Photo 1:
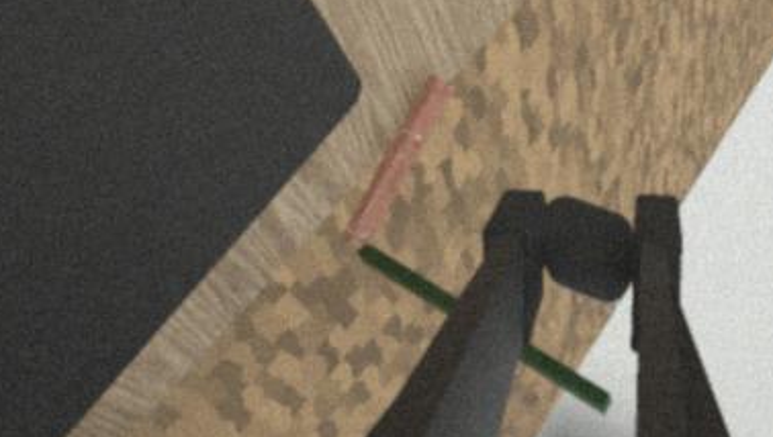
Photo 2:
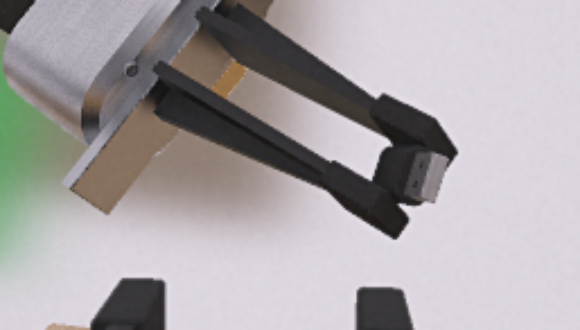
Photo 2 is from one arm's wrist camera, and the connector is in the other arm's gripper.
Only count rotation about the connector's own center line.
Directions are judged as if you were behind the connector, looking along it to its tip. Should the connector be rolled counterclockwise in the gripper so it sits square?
yes
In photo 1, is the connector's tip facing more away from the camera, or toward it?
away
